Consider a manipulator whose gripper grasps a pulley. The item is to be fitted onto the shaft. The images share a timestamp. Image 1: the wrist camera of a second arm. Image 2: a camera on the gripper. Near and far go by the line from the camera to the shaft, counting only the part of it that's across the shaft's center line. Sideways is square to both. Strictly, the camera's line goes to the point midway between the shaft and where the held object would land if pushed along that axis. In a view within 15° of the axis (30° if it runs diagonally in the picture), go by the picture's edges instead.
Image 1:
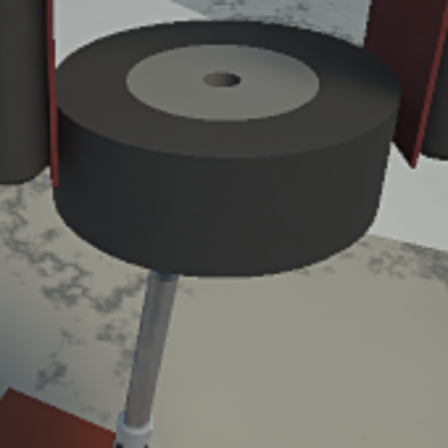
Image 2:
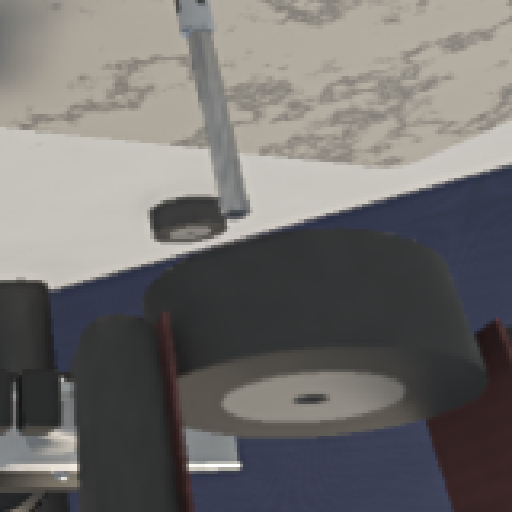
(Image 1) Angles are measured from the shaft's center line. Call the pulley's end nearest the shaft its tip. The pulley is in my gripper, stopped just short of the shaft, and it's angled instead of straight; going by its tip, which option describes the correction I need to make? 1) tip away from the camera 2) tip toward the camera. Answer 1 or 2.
1
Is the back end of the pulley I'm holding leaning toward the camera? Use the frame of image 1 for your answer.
No.
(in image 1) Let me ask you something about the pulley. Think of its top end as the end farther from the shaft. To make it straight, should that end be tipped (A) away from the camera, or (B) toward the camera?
B
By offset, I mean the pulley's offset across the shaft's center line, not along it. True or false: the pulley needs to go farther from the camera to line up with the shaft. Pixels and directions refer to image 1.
False
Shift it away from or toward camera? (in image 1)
Toward
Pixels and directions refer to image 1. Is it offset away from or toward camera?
Away
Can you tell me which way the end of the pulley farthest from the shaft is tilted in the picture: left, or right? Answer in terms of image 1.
Left
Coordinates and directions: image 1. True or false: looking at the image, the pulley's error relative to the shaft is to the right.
True
